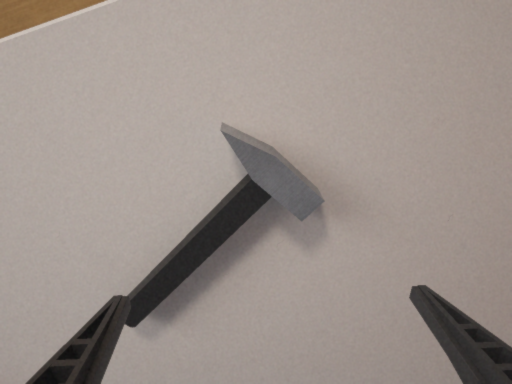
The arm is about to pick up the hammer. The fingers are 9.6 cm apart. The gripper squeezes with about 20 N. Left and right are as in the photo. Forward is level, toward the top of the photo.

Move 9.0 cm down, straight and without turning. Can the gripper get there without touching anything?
Yes

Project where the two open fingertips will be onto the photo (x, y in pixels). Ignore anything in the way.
(176, 189) and (338, 186)

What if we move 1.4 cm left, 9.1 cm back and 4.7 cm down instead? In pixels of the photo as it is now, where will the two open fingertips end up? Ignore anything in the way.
(155, 362) and (318, 355)

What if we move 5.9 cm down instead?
(165, 215) and (355, 211)
